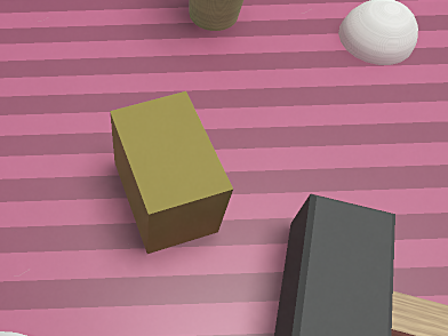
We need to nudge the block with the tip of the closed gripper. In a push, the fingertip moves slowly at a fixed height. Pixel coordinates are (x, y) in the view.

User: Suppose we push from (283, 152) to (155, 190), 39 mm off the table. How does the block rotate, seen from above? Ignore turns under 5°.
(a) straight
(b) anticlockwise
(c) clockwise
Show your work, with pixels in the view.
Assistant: In the view, it goes mostly left.
The center of mass is at (166, 174). Projected to the push's height, it's at (167, 166).
The push's line passes below the center of mass.
Pushing left, below the center of mass, turns it clockwise.
Answer: c
